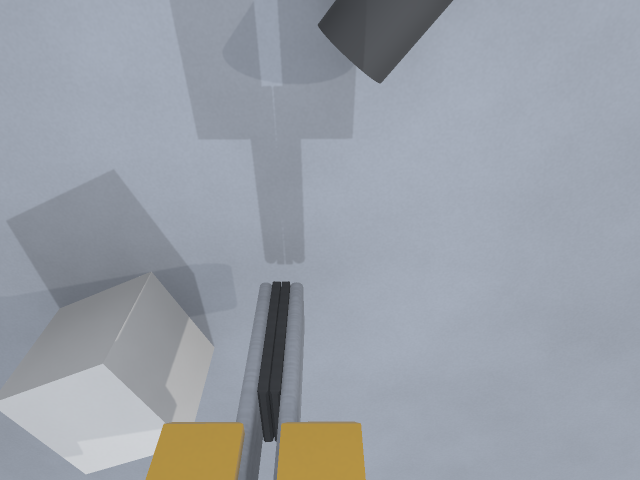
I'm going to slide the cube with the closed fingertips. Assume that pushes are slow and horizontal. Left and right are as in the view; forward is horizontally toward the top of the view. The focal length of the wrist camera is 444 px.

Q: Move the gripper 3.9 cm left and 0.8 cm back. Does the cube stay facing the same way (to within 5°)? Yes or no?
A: No

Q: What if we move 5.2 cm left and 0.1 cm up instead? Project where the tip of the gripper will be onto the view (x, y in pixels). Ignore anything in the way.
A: (79, 306)

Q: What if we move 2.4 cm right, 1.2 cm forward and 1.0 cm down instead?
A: (377, 243)

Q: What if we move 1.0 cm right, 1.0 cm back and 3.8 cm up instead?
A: (321, 473)

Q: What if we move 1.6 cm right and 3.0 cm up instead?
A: (350, 403)

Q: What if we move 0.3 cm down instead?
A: (284, 296)
